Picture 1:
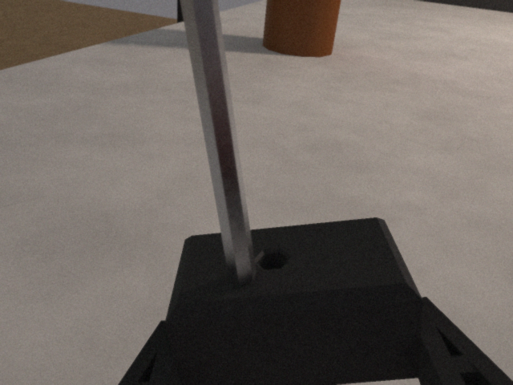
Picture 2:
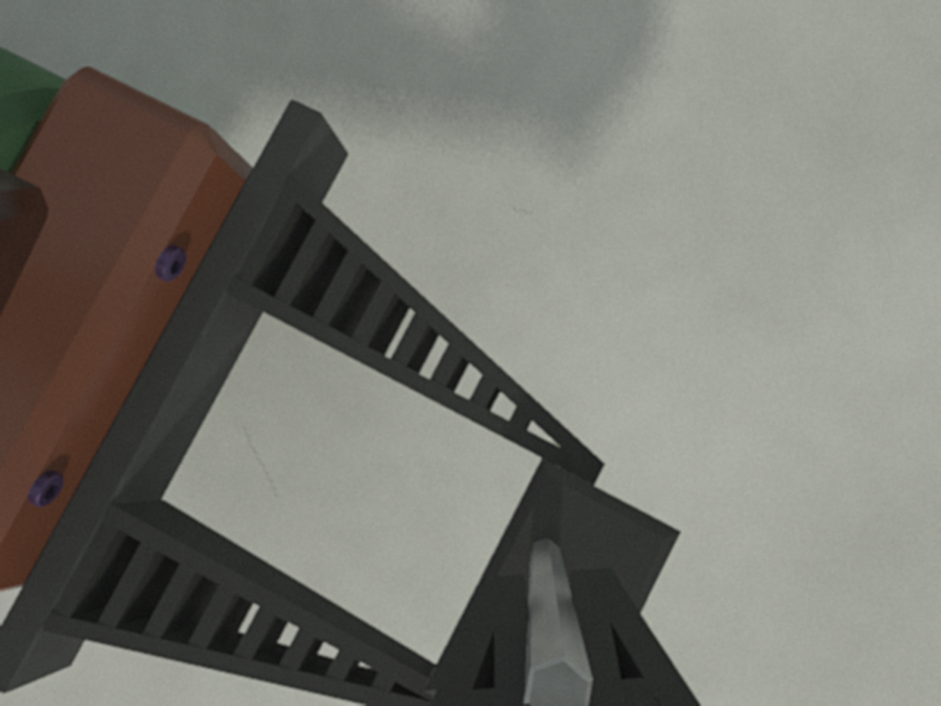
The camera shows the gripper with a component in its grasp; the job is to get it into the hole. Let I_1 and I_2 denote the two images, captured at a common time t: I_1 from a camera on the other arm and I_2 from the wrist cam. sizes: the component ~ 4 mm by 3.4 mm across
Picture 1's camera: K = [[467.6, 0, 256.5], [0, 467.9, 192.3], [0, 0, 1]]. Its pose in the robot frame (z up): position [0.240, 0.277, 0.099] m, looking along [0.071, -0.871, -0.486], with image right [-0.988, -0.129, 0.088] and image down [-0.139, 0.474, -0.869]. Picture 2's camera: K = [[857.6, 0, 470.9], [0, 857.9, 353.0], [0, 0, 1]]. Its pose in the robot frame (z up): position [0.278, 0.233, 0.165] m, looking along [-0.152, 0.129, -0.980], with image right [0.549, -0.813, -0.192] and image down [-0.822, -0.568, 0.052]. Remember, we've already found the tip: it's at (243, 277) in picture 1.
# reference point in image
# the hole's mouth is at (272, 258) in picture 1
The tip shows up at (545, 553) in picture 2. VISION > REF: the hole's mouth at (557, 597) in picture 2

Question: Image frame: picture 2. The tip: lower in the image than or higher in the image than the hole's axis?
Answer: higher
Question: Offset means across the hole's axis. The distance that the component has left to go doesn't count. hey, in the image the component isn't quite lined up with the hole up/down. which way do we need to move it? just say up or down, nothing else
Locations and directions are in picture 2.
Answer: down
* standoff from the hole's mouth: 0 mm
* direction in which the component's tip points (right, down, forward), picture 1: [0.11, 0.88, 0.46]
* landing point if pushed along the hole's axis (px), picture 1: (243, 278)
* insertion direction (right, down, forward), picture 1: [0.11, 0.88, 0.46]
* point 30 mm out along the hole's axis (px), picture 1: (247, 51)
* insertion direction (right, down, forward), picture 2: [0.07, 0.11, 0.99]
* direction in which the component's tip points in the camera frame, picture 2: [0.07, 0.11, 0.99]
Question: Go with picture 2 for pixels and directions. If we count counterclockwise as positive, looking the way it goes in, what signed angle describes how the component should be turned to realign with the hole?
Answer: -17.1°
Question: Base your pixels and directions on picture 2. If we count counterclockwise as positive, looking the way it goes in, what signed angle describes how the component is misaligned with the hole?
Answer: 17.1°
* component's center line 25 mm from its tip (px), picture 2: (547, 582)
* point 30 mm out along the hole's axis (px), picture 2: (566, 652)
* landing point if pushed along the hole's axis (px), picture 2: (545, 552)
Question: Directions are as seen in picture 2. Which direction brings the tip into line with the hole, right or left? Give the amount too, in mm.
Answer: 2 mm right
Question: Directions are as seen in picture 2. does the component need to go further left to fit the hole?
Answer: no
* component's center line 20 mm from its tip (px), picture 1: (222, 145)
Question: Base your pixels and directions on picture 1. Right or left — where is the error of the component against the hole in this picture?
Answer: Left
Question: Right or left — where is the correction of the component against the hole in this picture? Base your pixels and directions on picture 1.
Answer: Right
